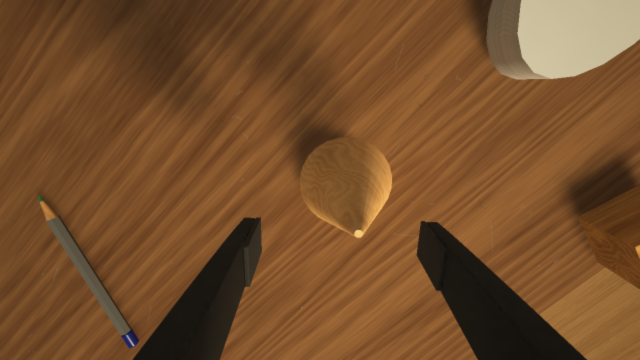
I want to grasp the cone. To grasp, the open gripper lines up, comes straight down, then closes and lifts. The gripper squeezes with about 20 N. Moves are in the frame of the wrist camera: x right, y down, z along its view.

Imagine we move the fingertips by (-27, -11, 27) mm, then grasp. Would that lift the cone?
No

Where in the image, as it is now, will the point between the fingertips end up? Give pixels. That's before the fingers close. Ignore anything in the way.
(282, 204)

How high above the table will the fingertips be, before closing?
53 mm

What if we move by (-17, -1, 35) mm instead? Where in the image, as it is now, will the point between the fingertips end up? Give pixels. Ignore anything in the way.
(302, 223)

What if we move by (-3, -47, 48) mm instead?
(330, 138)

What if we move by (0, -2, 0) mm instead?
(340, 231)

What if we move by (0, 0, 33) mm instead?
(336, 225)

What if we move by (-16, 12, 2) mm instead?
(302, 264)

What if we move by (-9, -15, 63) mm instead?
(319, 193)
